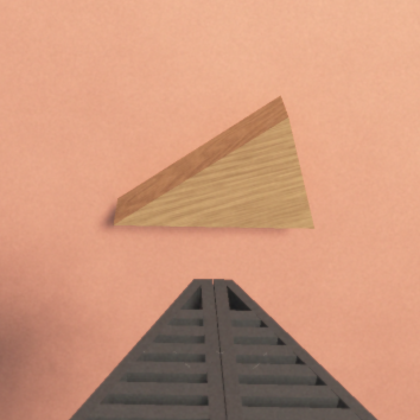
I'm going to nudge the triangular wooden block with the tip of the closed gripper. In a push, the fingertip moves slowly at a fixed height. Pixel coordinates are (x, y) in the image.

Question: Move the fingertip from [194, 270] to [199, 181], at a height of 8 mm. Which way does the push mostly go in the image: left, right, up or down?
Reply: up

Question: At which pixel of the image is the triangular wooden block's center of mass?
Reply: [235, 179]

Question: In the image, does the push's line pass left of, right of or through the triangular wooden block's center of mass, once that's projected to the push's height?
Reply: Left of it

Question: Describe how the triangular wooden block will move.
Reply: It slides, and turns clockwise by about 15° (seen from above).
